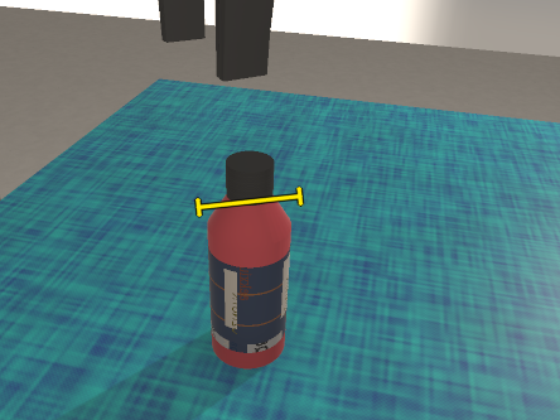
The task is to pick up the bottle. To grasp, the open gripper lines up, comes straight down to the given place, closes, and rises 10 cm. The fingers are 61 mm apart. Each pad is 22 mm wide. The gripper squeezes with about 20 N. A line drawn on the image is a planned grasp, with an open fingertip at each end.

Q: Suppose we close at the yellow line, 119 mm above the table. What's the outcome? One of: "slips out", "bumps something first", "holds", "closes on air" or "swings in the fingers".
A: holds
